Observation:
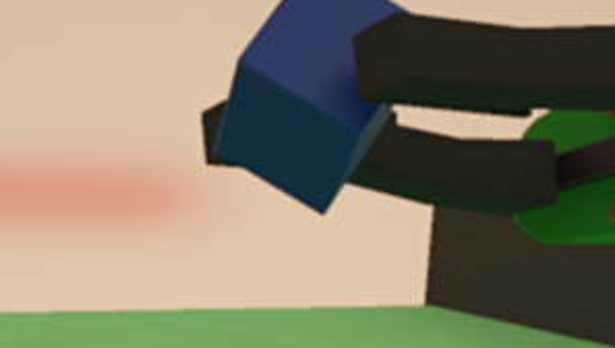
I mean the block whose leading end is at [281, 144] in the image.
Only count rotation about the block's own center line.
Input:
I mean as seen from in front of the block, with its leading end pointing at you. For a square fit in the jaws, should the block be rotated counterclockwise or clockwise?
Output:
Clockwise
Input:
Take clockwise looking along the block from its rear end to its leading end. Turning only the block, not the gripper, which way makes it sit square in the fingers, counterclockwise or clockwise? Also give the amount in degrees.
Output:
32° counterclockwise
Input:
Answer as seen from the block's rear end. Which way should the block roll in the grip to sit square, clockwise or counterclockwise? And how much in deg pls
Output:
32° counterclockwise
